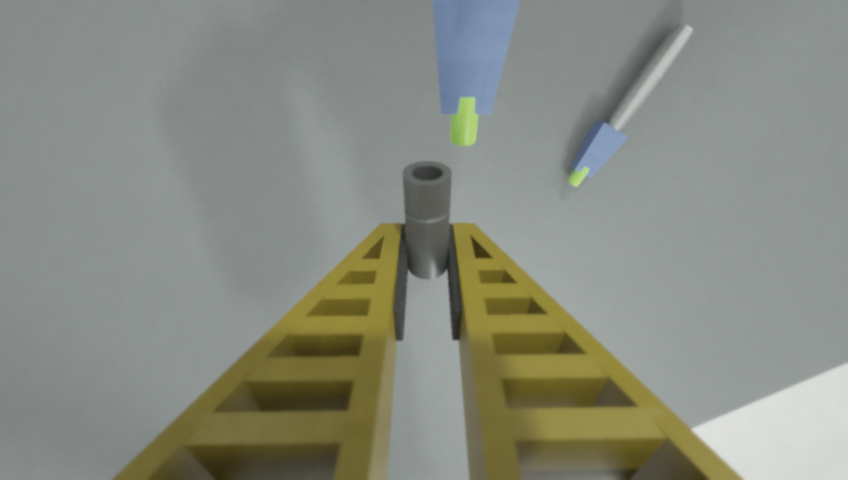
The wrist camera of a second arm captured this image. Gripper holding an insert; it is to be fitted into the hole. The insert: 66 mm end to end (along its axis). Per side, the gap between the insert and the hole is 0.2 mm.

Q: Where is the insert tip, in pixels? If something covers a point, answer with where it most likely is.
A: (462, 140)
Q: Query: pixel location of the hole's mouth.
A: (427, 172)
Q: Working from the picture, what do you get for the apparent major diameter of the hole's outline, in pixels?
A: 31
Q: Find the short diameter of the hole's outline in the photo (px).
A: 15
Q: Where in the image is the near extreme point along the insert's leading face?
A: (462, 146)
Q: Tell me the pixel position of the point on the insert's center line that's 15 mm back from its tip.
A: (469, 55)
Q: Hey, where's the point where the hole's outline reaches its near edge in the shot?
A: (426, 180)
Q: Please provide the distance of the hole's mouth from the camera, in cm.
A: 6.3 cm
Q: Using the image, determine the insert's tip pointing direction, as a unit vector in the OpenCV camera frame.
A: [-0.02, 0.76, 0.66]
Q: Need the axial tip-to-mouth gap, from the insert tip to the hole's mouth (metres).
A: 0.0021
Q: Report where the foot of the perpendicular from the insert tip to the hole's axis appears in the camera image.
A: (427, 161)
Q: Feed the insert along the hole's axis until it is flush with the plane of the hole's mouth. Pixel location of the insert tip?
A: (461, 150)
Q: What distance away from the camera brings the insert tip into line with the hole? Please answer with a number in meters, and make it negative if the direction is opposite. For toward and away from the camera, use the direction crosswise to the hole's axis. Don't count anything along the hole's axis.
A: -0.0093
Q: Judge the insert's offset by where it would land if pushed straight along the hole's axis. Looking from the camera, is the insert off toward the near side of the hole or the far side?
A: Far side
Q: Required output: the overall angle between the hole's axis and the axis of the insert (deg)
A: 2
